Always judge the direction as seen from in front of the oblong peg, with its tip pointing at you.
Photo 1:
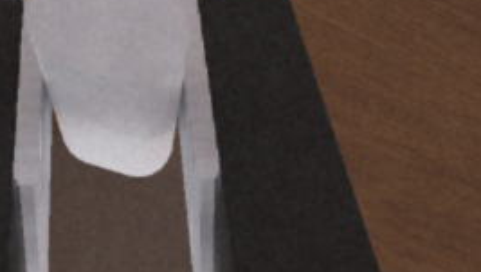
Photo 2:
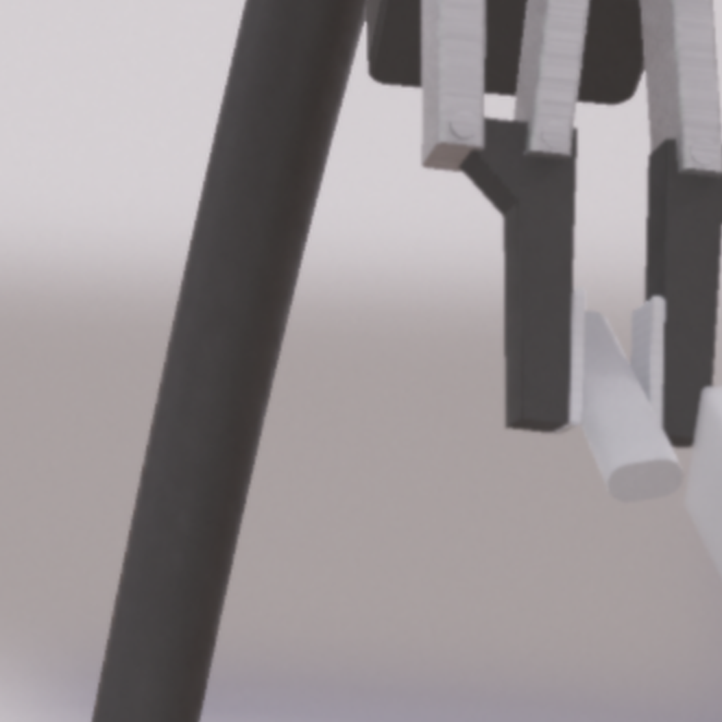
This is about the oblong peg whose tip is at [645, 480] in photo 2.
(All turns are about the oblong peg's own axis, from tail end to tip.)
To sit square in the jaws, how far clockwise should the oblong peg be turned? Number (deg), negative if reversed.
19
